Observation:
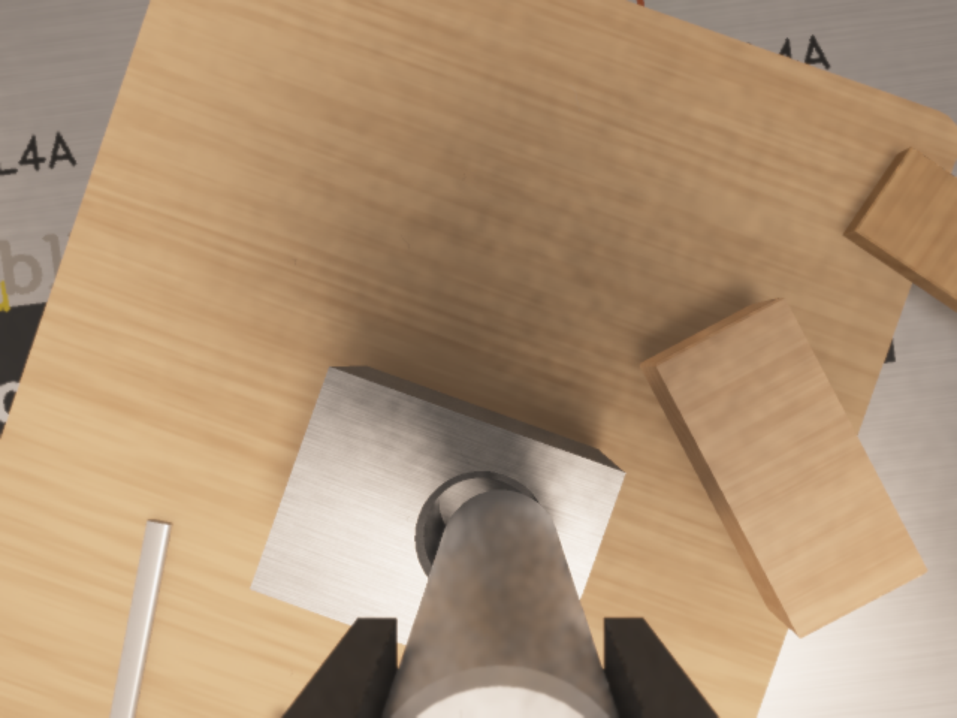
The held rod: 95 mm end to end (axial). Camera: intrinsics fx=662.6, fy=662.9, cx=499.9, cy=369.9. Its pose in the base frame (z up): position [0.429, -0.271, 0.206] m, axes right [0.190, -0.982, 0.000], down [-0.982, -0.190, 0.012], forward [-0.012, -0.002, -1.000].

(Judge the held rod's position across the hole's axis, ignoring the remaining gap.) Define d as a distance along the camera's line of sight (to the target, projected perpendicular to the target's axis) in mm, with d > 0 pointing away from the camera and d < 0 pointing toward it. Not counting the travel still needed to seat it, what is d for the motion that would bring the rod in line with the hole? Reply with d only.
-1

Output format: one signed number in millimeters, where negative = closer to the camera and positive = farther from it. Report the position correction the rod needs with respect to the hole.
-1

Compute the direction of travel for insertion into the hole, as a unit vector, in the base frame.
[0.00, 0.00, -1.00]

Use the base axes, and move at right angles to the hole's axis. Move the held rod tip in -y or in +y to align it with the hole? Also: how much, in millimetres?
+y, 5 mm

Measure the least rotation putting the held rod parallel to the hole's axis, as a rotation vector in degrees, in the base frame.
[0, 0, 0]

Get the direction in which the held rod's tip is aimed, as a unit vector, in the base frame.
[0.00, 0.00, -1.00]

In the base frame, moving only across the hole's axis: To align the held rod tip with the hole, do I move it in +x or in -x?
+x

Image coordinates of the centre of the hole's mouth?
x=481, y=538

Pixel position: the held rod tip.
x=500, y=547

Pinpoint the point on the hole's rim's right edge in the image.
x=541, y=541

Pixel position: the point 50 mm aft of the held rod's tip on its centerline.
x=500, y=631

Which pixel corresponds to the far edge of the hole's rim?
x=478, y=597

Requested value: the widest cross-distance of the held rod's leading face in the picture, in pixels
105 px

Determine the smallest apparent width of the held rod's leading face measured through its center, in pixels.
104 px

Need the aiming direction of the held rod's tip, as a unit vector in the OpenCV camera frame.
[0.00, -0.01, 1.00]

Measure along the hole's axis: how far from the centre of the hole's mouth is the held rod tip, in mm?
Can't tell exactly when looking along the axis: probably 0 to 11 mm. A side view would help.

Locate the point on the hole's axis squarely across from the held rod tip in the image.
x=481, y=540
